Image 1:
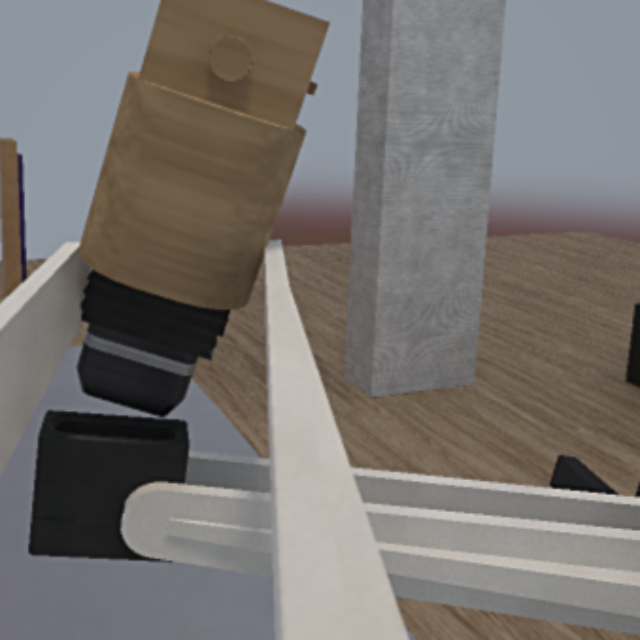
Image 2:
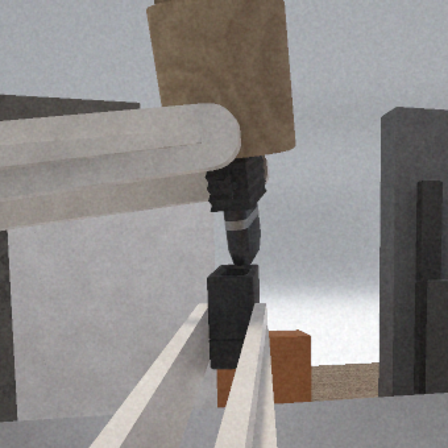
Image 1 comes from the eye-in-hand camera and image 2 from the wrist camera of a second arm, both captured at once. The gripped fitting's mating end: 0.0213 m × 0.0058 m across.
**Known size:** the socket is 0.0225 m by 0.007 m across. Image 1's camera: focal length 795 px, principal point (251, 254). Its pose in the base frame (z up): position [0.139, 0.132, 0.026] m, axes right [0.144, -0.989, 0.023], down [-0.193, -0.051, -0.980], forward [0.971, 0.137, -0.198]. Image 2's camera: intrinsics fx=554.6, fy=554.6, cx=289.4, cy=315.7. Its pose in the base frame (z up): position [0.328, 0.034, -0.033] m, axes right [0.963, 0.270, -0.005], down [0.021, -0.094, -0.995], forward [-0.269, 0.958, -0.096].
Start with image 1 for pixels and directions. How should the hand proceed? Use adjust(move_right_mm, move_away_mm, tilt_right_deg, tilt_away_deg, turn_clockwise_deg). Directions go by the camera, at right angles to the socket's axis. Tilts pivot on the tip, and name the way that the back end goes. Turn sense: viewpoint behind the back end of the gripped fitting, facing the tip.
adjust(-1.1, -3.5, -10, 4, -7)
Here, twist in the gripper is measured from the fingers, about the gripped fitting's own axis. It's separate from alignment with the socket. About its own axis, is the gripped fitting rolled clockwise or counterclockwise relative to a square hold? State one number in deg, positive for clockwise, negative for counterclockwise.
0
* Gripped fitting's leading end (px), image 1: (125, 400)
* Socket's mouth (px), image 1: (116, 426)
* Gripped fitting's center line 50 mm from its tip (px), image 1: (203, 150)
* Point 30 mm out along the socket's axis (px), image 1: (133, 270)
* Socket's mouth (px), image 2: (234, 269)
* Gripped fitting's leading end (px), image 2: (247, 256)
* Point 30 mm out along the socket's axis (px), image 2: (231, 154)
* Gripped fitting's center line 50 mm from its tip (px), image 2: (222, 50)
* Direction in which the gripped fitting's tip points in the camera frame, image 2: [0.09, 0.92, 0.37]
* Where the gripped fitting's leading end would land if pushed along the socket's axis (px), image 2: (247, 270)
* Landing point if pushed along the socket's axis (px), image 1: (123, 419)
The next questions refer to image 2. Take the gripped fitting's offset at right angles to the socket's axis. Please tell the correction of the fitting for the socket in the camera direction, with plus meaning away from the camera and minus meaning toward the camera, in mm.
+1 mm
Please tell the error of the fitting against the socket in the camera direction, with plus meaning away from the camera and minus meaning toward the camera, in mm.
-1 mm
